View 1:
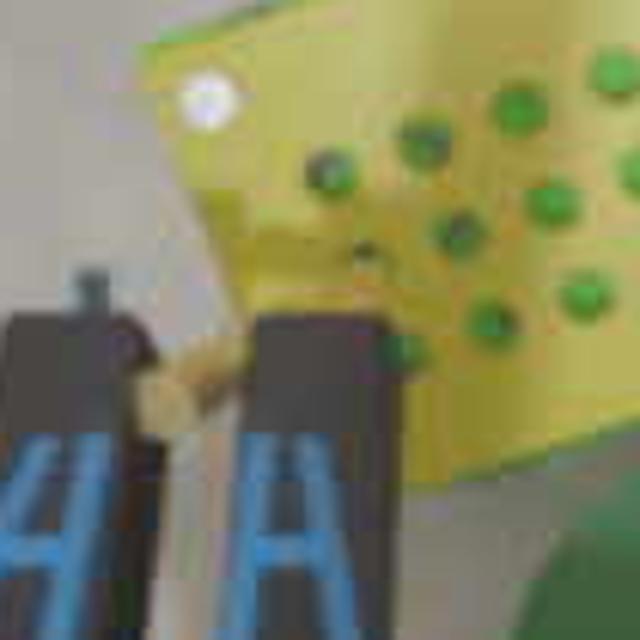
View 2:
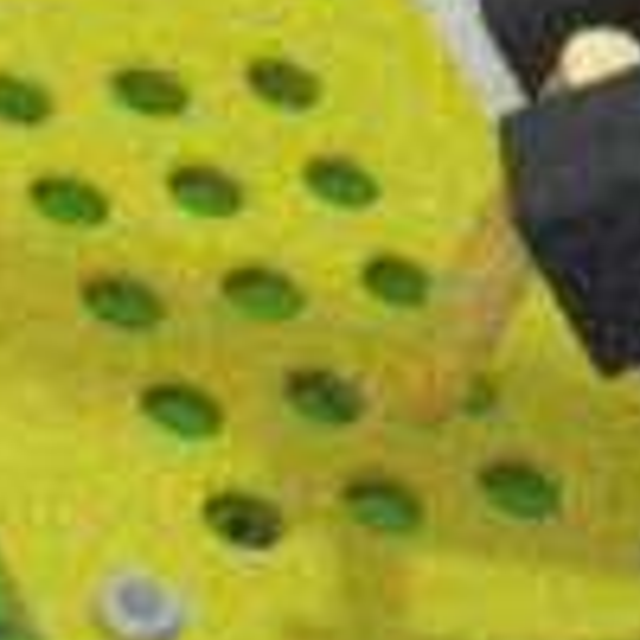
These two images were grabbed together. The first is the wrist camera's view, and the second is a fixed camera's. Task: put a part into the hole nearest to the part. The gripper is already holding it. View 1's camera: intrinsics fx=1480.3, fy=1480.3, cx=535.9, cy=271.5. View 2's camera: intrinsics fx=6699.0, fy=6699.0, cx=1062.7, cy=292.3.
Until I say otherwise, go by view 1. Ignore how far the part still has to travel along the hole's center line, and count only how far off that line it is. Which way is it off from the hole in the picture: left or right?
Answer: Right

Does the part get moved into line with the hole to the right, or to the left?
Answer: left

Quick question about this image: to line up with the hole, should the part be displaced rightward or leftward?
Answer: It should be displaced leftward.

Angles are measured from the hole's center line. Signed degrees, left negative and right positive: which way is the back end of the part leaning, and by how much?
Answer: -16°

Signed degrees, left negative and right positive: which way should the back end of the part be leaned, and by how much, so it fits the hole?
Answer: +16°
